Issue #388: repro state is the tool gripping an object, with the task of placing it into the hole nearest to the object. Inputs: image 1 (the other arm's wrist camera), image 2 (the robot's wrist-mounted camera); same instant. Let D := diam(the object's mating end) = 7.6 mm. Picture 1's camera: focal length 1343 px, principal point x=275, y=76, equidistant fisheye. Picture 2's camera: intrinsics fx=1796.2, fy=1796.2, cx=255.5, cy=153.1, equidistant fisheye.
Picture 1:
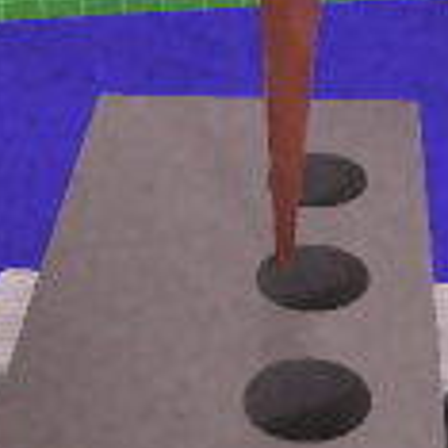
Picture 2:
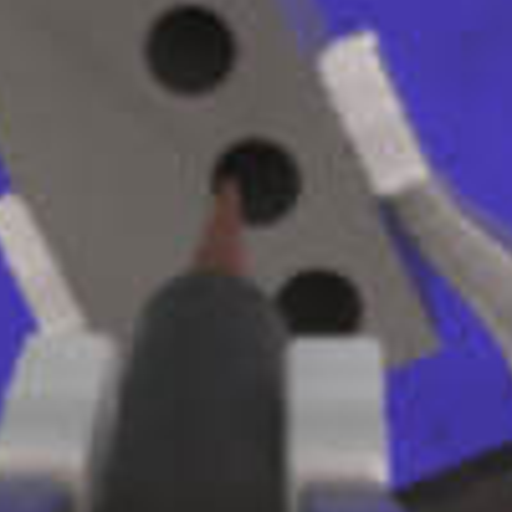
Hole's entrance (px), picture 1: x=312, y=277
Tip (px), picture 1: x=284, y=260
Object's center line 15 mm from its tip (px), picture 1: x=287, y=112
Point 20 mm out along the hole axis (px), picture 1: x=315, y=74
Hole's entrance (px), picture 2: x=255, y=183
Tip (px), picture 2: x=228, y=185
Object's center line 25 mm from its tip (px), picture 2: x=220, y=257
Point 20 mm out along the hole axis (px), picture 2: x=247, y=239
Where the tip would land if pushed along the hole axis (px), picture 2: x=229, y=182
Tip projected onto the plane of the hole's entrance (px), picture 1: x=284, y=268

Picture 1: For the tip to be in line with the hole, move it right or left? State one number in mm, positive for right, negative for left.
3

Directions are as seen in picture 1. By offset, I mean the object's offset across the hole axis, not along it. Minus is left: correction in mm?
3 mm

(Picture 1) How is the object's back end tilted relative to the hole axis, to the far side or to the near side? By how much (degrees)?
Near side, 0.5 degrees

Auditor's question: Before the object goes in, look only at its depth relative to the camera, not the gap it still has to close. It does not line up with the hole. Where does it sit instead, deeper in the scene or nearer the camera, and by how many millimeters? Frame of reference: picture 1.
Deeper in the scene, 1 mm

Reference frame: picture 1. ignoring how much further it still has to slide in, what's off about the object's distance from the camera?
it's too far

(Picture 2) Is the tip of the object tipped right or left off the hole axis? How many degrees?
Left, 1.2 degrees

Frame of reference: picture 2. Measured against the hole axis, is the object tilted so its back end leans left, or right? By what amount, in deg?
Right, 1.2 degrees
